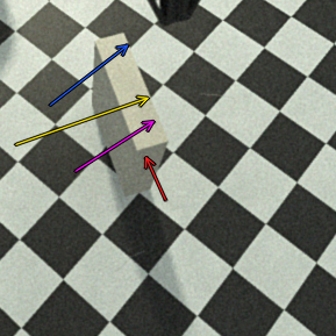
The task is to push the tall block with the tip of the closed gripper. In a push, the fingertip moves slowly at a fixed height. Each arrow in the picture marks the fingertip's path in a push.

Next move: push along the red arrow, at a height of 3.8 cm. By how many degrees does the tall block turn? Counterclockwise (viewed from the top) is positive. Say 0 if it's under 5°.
0
